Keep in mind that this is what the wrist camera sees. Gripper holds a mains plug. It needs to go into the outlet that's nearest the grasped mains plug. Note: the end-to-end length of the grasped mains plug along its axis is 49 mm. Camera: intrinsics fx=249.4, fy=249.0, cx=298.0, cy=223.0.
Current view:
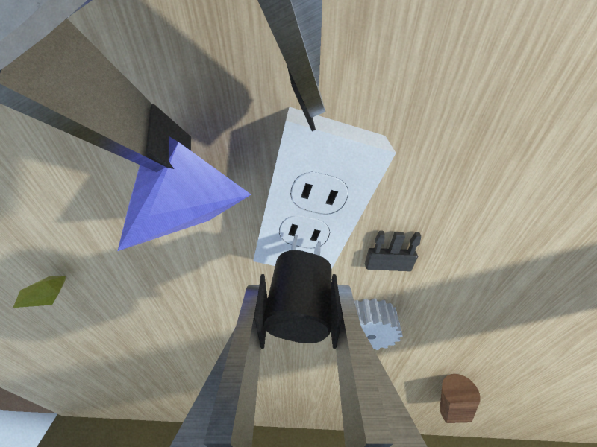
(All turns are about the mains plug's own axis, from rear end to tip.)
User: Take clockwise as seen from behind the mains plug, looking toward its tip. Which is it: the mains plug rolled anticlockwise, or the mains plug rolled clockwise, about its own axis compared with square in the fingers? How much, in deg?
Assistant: Clockwise, 16°

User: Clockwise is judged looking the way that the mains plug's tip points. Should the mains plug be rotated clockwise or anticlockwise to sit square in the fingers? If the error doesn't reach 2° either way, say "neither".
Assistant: Anticlockwise

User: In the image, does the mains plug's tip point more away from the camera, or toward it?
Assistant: Away

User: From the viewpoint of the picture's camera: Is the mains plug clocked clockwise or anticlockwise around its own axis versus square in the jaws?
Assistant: Clockwise

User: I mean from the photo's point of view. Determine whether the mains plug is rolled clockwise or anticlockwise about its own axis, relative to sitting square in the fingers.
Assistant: Clockwise
